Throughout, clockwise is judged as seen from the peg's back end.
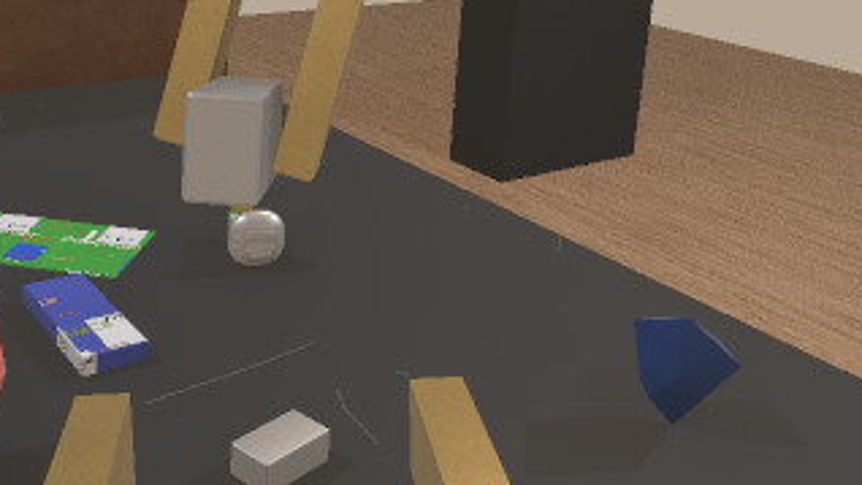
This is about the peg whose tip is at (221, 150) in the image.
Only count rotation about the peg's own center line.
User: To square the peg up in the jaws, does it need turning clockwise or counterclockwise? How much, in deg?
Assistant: Counterclockwise, 12 degrees
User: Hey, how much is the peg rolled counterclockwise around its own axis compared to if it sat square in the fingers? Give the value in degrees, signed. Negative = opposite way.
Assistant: -12
